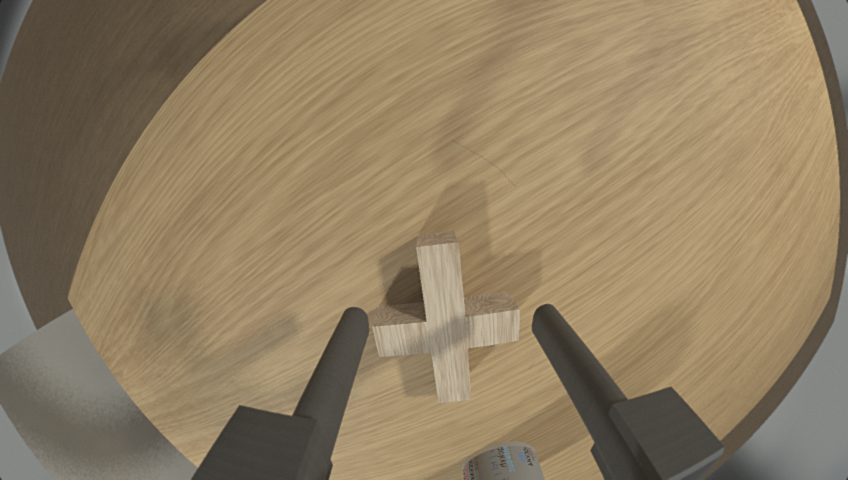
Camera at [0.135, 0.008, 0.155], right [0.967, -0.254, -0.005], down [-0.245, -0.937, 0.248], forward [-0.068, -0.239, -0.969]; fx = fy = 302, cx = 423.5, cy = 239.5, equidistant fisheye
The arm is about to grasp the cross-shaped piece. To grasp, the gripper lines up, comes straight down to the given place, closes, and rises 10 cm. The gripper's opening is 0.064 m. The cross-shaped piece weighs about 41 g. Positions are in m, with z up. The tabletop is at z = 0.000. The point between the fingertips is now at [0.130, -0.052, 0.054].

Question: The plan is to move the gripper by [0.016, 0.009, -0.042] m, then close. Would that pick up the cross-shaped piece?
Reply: Yes

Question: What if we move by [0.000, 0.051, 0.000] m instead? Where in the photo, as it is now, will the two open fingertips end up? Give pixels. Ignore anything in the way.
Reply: [326, 195] and [511, 194]

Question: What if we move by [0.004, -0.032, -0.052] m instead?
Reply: [408, 323] and [516, 320]

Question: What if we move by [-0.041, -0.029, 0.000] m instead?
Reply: [309, 389] and [447, 395]
